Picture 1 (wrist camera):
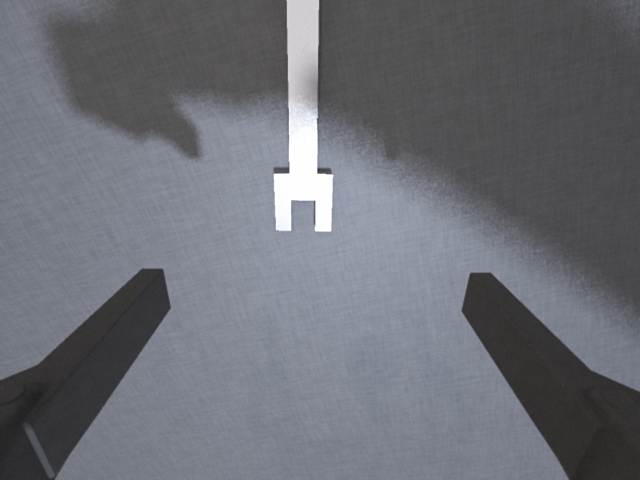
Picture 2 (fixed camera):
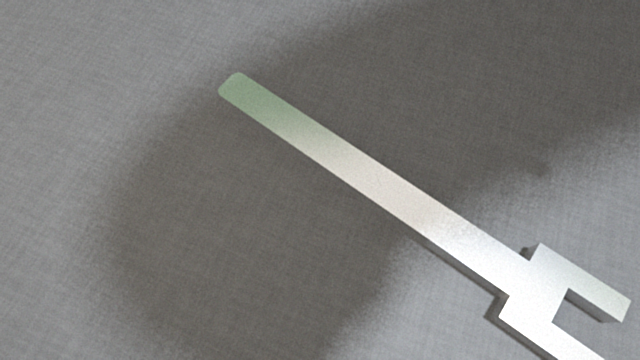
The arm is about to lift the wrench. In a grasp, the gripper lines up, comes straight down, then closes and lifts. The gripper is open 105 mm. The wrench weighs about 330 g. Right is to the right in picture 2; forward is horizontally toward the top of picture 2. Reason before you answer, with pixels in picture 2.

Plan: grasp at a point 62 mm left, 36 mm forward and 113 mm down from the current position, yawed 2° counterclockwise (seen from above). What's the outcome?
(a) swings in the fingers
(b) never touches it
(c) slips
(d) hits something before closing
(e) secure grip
Open fingertips: (343, 297) and (462, 113)
Their height above the table: 15 mm
Way in: clear.
Between the pads: nothing. They close 5 mm short of it.
Answer: b
